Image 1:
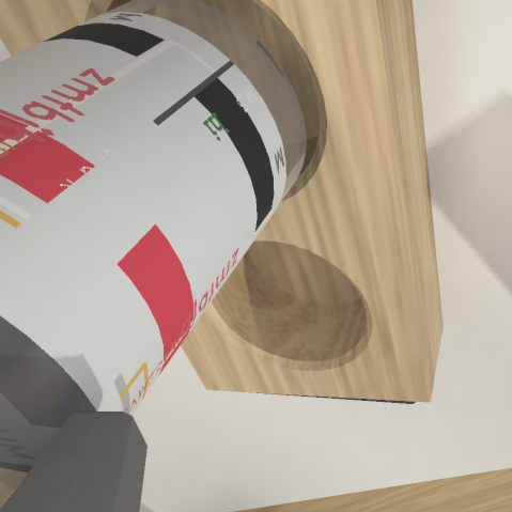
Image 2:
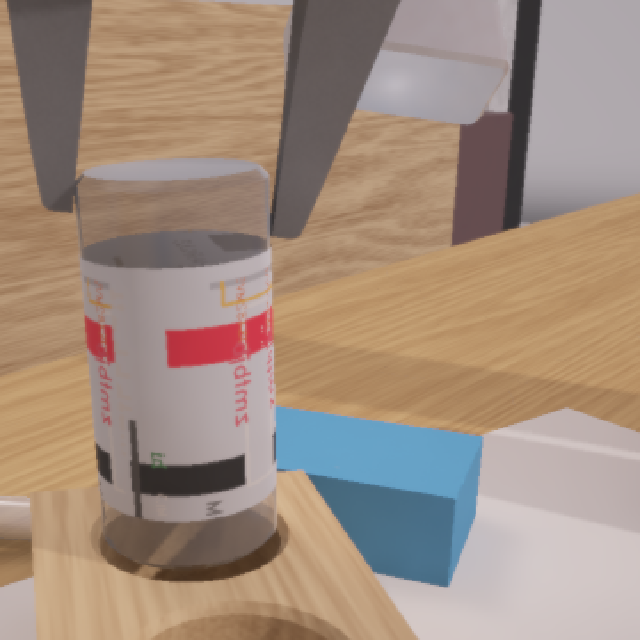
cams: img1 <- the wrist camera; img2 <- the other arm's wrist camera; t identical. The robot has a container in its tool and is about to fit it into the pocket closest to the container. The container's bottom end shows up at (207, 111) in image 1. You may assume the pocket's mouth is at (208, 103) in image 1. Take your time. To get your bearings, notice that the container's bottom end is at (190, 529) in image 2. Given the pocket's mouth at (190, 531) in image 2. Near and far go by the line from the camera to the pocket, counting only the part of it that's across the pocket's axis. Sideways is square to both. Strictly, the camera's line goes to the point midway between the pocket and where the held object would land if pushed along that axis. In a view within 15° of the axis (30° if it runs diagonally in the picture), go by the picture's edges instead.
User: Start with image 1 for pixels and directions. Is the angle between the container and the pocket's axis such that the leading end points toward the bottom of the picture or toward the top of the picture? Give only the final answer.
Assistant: down
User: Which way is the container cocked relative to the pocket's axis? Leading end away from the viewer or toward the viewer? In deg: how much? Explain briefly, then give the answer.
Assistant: Leading end at (207, 111)
50 mm back along its center line: (28, 269)
If it were straight, that would be at (44, 271)
The difference has a component of 7.5 px away from the viewer
At about 4.52 px/mm, that's 7.5 / 4.52 = 1.7 mm
Its back end leans asin(1.7 / 50) = 2° that way, so its leading end points toward the viewer
Final answer: 2° toward
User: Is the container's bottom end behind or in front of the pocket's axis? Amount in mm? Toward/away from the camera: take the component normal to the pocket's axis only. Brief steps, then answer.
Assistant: Image 1: leading end at (207, 111), pocket at (208, 103)
Image 2: leading end at (190, 529), pocket at (190, 531)
Let g be the gap along the axis, d the offset away from image 1's camera, and s the offset downward in image 1
s ≈ 1.0 mm
In image 1 it looks 1.1 mm out along the axis: 0.59 g + 0.81 d - 0.01 s = 1.1
In image 2 it looks 0.3 mm out along the axis: 0.89 g - 0.31 d - 0.34 s = 0.3
Solving: g = 1.0 mm, d = 0.7 mm
Final answer: 0.7 mm behind
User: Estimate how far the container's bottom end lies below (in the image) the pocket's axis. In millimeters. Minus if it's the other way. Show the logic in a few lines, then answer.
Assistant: Leading end at (207, 111), pocket at (208, 103)
Gap along the axis ≈ 1.0 mm
Pushed straight in, it lands at (210, 109)
Its miss has a component of 5.9 px toward the bottom of the picture
Scale that way ≈ 5.9 px/mm
Offset = 5.9 / 5.9 = 1.0 mm
Final answer: 1.0
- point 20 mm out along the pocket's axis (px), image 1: (157, 151)
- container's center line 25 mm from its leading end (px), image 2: (185, 431)
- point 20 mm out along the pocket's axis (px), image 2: (189, 453)
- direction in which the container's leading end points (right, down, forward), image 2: [0.03, 0.95, 0.31]
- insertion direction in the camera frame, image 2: [-0.01, 0.95, 0.31]
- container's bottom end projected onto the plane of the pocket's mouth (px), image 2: (190, 533)
